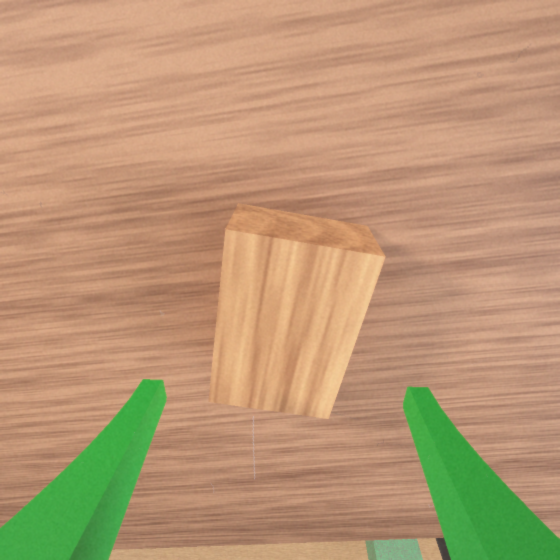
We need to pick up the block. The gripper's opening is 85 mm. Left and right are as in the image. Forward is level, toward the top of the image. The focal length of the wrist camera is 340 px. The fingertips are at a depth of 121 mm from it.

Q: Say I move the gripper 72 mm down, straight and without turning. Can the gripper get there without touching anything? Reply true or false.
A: false
